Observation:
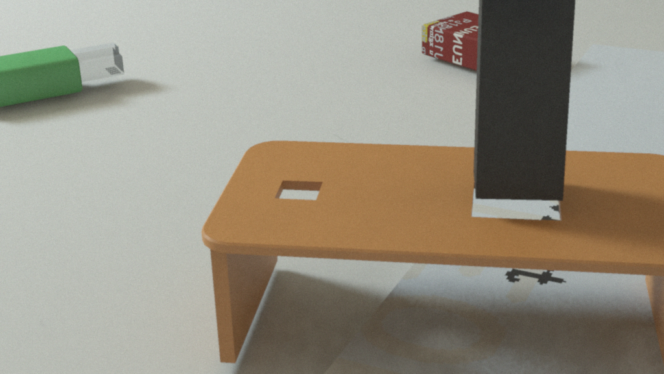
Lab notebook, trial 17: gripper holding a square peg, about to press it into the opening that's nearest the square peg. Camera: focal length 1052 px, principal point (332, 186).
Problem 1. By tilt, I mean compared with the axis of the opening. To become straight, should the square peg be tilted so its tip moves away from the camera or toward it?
It should be tilted so its tip moves away from the camera.
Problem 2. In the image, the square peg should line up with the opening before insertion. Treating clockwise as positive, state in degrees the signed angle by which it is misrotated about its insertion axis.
-3°
